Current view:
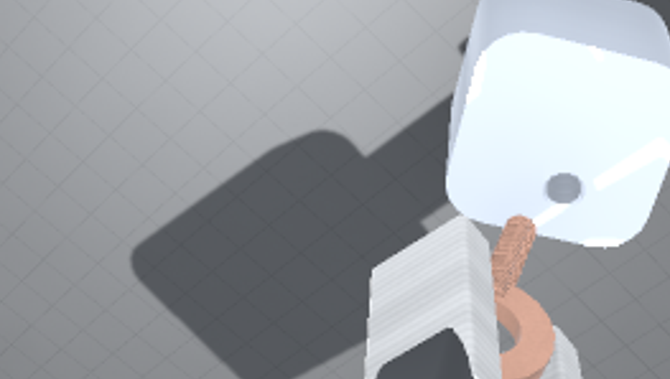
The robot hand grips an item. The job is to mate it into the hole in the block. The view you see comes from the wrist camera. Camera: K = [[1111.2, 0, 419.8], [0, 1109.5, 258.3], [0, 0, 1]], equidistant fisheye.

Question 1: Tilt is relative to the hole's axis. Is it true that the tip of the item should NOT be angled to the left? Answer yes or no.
no
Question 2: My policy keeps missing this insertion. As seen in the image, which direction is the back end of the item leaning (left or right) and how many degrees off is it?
Left, 14 degrees
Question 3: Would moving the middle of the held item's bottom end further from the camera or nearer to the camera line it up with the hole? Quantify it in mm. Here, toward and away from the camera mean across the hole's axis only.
4 mm nearer
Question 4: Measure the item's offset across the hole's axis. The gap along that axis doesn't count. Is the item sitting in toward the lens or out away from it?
out
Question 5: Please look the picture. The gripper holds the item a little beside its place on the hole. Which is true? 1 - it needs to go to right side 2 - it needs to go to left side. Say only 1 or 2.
1
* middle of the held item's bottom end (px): (521, 228)
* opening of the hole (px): (563, 191)
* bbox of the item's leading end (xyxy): [506, 214, 536, 241]
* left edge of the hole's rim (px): (546, 192)
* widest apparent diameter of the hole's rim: 35 px
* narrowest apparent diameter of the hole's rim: 30 px
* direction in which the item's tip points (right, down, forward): [0.30, -0.57, 0.77]
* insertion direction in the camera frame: [0.06, -0.58, 0.81]
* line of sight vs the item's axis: 36°
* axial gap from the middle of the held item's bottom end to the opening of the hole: 6 mm
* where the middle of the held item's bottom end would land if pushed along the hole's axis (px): (520, 211)
